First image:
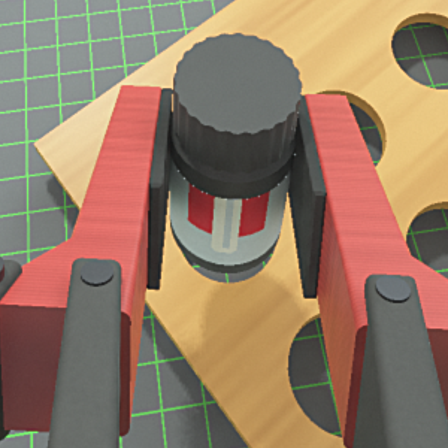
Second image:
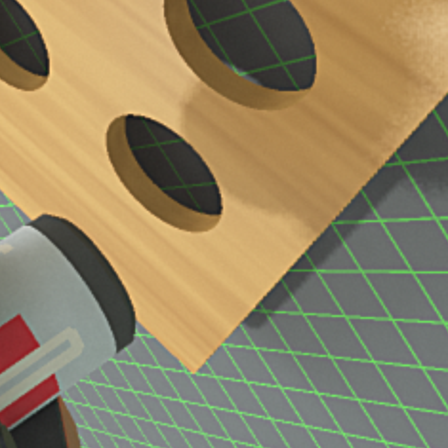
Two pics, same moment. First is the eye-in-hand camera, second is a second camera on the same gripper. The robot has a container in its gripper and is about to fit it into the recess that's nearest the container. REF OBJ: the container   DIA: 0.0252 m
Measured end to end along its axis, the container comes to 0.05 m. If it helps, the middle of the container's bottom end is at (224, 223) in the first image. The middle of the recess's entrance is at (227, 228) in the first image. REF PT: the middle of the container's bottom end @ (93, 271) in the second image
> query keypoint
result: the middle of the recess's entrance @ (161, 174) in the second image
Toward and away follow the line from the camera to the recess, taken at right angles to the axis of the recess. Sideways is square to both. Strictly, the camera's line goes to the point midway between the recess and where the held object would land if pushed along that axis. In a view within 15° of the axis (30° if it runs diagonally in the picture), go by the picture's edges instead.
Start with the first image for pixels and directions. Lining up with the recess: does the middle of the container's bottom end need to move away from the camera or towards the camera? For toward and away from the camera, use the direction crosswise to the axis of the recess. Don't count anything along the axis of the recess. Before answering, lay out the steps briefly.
The first image: leading end at (224, 223), recess at (227, 228)
The second image: leading end at (93, 271), recess at (161, 174)
Let g be the gap along the axis, d the offset away from the first image's camera, and s the offset to the right in the first image
s ≈ -0.6 mm
In the first image it looks 1.1 mm out along the axis: 0.29 g + 0.96 d = 1.1
In the second image it looks 19.2 mm out along the axis: 0.84 g + 0.43 d - 0.32 s = 19.2
Solving: g = 26.1 mm, d = -6.7 mm
Final answer: Away
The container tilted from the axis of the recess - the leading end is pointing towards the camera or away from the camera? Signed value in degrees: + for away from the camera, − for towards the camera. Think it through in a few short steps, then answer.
If it were straight, the container would be seen about 17° from end-on
It's seen about 30° from end-on
Its rear end leans 30 - 17 = 13° away from the camera, so its leading end points towards the camera
Final answer: -13
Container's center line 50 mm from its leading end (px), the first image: (237, 80)
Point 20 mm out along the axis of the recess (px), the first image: (230, 202)
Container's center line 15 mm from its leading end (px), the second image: (20, 321)
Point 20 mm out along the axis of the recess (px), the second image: (88, 238)
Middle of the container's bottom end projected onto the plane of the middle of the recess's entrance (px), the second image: (191, 183)
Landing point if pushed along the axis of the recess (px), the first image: (221, 256)
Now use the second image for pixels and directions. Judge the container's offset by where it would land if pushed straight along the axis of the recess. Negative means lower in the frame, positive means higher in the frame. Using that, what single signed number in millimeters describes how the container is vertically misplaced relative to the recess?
-4.7 mm
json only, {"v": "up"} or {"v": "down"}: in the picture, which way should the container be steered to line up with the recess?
{"v": "up"}
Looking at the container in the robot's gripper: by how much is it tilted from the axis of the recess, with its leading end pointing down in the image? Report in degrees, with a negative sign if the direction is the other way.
7
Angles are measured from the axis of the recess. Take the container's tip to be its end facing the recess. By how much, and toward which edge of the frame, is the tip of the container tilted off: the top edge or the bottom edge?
7° toward the bottom edge
